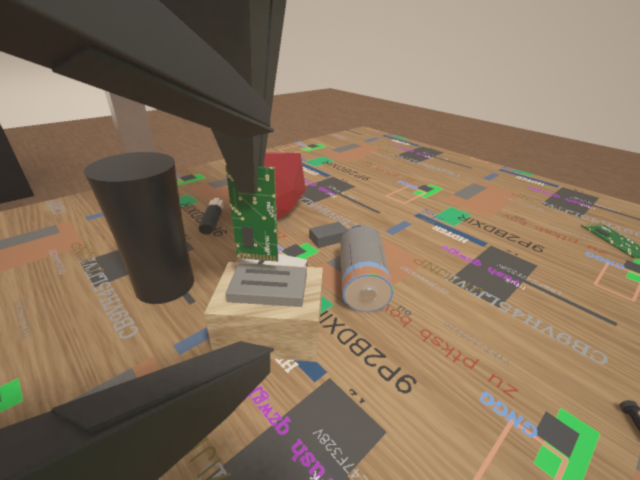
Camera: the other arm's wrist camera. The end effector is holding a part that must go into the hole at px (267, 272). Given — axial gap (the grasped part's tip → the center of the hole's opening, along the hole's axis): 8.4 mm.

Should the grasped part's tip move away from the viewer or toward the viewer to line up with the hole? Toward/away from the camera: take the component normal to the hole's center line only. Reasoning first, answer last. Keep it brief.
Tip at (257, 259), hole at (267, 272)
Gap along the axis ≈ 8.4 mm
Pushed straight in, it lands at (258, 270)
Its miss has a component of 1.9 px away from the viewer
Scale that way ≈ 1.06 px/mm
Offset = 1.9 / 1.06 = 1.8 mm
Final answer: toward
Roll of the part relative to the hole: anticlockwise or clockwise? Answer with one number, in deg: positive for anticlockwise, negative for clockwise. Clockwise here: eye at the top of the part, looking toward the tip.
-3
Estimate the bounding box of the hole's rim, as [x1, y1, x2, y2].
[244, 268, 290, 275]
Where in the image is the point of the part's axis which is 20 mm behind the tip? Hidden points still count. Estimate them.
(255, 229)
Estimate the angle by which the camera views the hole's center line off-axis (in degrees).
52
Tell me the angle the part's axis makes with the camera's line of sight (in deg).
54
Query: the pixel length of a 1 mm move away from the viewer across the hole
1.1
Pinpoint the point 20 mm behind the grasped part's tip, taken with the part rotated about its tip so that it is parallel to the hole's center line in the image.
(255, 229)
